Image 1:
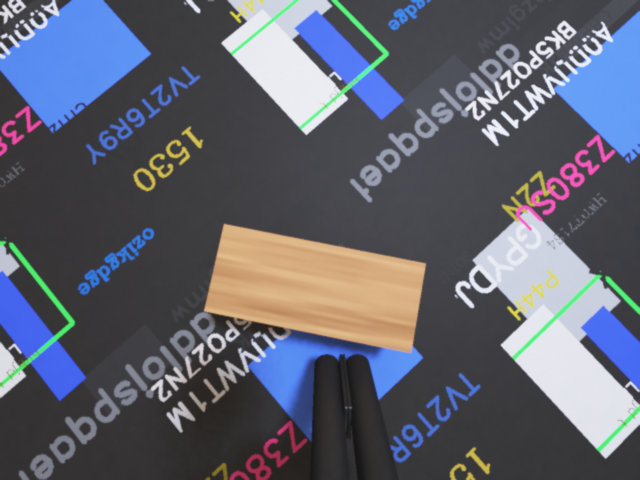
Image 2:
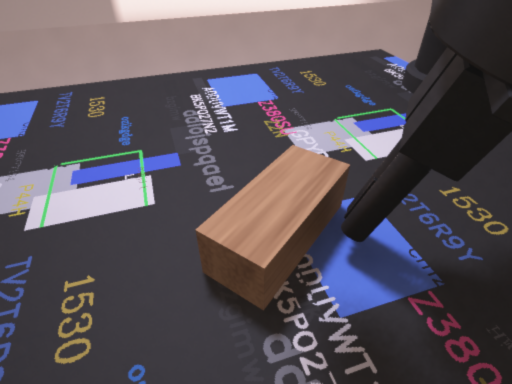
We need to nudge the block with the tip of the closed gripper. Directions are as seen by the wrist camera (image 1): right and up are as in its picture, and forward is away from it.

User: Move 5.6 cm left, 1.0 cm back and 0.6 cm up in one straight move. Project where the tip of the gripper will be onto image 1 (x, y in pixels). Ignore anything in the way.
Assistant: [224, 365]

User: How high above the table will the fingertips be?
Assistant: 2.7 cm

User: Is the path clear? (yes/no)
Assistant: yes
